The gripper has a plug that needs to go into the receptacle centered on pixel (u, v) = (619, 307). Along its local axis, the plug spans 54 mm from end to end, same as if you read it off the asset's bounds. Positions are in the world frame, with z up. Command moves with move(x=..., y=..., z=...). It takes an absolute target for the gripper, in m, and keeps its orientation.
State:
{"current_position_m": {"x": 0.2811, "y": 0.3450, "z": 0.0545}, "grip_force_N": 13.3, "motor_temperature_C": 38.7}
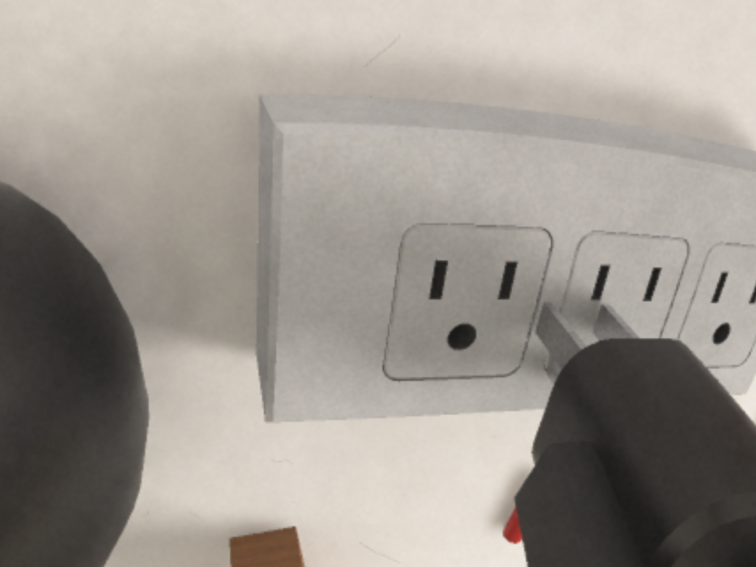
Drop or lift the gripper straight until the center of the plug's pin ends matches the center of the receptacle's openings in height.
move(x=0.2811, y=0.3450, z=0.0542)
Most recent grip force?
13.3 N
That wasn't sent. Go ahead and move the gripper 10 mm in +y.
move(x=0.2811, y=0.3550, z=0.0545)
